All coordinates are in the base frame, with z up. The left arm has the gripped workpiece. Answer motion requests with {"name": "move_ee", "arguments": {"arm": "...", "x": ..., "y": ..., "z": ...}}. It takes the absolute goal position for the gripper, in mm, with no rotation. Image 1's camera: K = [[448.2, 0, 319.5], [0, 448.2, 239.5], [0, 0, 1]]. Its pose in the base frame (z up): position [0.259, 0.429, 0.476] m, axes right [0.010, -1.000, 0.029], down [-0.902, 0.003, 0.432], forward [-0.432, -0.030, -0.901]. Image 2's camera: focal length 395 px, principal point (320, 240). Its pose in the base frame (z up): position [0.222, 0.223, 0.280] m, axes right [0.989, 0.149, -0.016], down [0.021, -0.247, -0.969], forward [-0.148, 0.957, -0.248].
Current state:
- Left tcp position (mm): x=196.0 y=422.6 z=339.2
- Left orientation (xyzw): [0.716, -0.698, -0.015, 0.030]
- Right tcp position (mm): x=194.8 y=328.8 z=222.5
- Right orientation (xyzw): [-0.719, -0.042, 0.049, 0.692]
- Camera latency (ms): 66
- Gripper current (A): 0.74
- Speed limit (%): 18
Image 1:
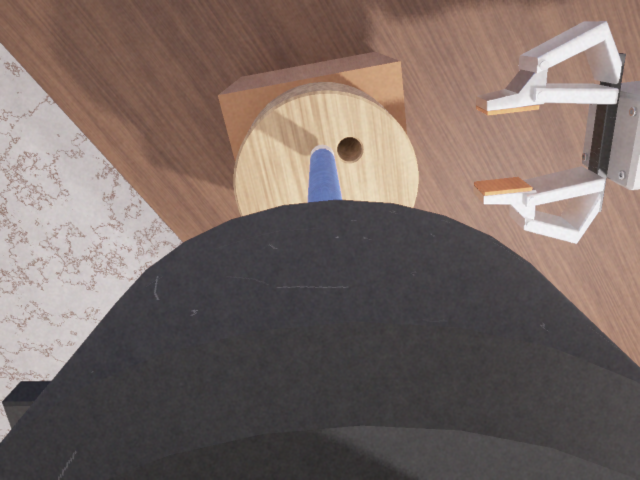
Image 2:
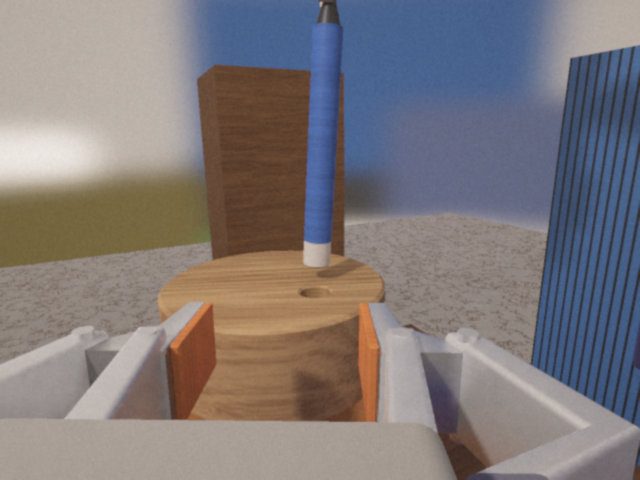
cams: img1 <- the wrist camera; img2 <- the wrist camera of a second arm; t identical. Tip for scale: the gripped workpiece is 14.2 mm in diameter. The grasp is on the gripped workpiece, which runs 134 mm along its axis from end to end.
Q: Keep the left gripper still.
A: {"name": "move_ee", "arguments": {"arm": "left", "x": 196.0, "y": 422.6, "z": 339.2}}

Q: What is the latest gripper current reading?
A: 0.74 A

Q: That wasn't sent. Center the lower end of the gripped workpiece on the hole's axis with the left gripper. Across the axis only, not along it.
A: {"name": "move_ee", "arguments": {"arm": "left", "x": 198.0, "y": 405.7, "z": 339.2}}
